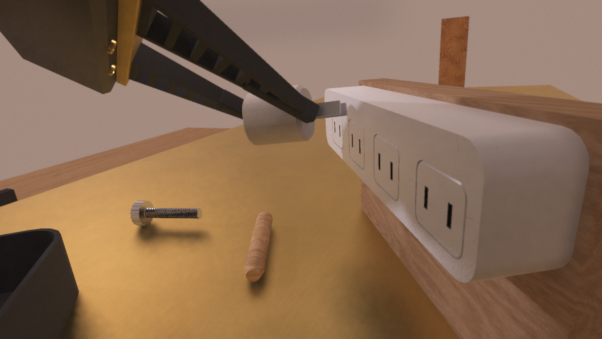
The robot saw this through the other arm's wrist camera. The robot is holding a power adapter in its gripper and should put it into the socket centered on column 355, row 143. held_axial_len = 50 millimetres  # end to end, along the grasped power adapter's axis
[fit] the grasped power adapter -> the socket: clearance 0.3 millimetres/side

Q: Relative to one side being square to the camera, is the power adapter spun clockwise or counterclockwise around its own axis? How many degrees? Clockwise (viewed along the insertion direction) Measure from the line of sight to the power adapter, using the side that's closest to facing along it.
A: Counterclockwise, 6°
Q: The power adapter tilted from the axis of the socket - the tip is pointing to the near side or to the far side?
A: Near side
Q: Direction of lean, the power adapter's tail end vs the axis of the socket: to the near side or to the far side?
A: Far side
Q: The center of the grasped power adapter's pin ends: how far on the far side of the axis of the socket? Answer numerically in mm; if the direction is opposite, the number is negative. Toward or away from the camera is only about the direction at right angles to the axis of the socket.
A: -2.3
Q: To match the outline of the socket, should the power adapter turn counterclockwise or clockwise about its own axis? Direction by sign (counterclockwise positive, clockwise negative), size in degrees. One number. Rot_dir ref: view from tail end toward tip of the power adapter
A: -14
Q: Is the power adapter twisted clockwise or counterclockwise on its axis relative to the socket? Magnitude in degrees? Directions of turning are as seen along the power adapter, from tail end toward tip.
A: Counterclockwise, 14°
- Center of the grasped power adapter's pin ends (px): [343, 108]
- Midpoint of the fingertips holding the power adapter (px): [291, 120]
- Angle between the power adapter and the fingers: 55°
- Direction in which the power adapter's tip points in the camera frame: [0.93, -0.06, -0.36]
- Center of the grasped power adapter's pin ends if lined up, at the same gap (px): [345, 144]
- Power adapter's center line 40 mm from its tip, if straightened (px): [260, 115]
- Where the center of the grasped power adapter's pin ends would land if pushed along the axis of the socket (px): [354, 107]
